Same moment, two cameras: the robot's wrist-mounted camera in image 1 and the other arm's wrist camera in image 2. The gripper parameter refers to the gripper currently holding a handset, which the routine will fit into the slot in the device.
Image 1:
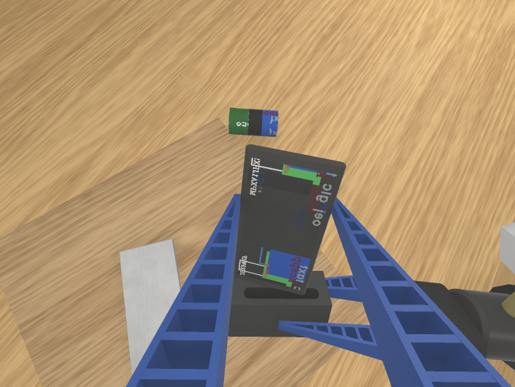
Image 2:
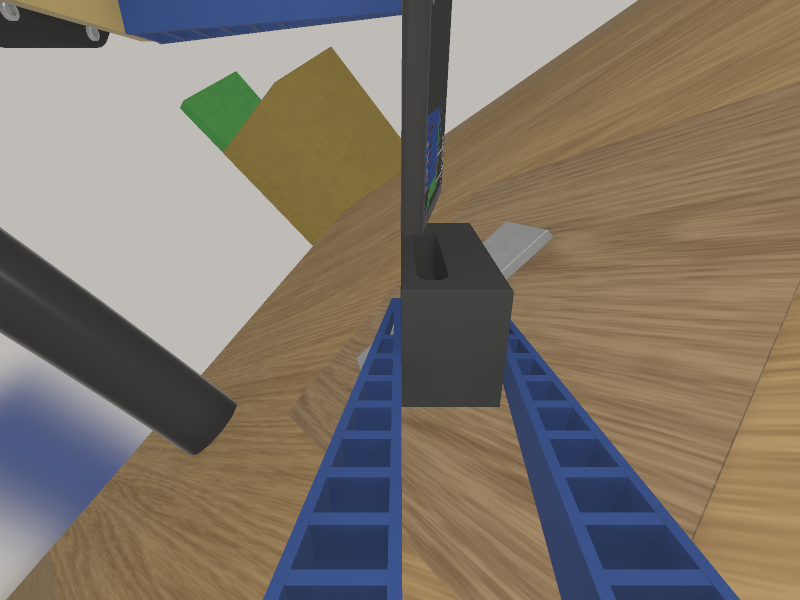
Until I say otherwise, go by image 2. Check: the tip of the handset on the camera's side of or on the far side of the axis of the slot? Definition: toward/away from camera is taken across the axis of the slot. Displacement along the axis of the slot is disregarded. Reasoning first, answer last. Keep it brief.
Image 2: leading end at (423, 210), slot at (427, 251)
Image 1: leading end at (268, 282), slot at (281, 293)
Let g be the gap along the axis, d the offset away from image 2's camera, and s the offset to the right in image 2
s ≈ -2.1 mm
In image 2 it looks 16.3 mm out along the axis: 0.95 g + 0.3 d = 16.3
In image 1 it looks -10.4 mm across the axis (right is positive): -1.0 d - 0.08 s = -10.4
Solving: g = 13.8 mm, d = 10.6 mm
=> far side
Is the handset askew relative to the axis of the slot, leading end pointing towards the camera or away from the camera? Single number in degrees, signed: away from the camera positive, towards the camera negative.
6
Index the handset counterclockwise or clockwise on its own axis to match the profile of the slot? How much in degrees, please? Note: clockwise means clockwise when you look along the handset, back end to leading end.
counterclockwise, 12°
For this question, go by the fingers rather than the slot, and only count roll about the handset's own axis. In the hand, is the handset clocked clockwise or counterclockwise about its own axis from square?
clockwise
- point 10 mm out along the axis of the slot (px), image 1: (282, 284)
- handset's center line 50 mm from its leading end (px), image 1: (279, 231)
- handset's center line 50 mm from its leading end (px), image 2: (428, 63)
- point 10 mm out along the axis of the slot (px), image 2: (428, 226)
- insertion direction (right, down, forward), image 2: [0.00, 0.91, 0.41]
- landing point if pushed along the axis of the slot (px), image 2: (422, 243)
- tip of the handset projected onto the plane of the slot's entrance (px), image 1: (267, 294)
